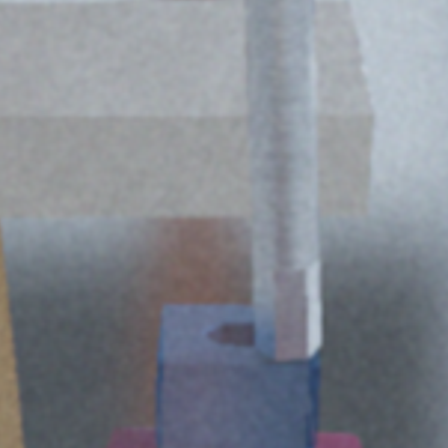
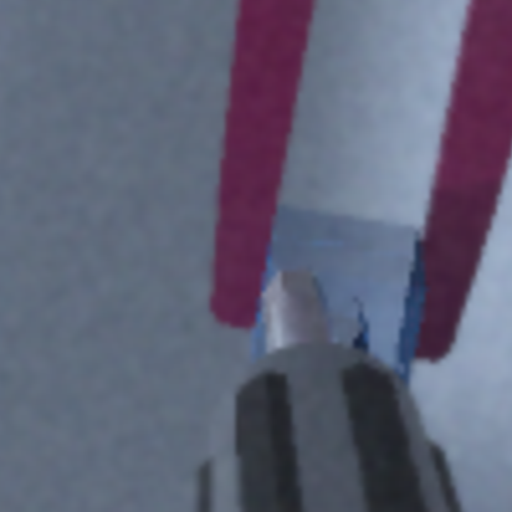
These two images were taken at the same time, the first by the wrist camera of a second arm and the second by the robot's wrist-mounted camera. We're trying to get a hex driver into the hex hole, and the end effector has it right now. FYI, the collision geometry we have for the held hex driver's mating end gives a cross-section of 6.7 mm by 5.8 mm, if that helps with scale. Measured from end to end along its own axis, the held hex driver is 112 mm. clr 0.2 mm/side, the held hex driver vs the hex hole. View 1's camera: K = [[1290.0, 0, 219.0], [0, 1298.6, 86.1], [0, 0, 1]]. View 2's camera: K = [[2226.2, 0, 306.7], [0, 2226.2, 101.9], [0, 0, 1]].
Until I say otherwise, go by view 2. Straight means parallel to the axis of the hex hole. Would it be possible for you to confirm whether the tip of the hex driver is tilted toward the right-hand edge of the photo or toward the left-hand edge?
It is tilted toward the left-hand edge.
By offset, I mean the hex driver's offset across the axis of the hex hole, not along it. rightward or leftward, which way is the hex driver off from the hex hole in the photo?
leftward
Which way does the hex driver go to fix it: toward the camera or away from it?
Away from the camera, 5.5 mm.
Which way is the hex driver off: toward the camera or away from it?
Toward the camera, 5.5 mm.
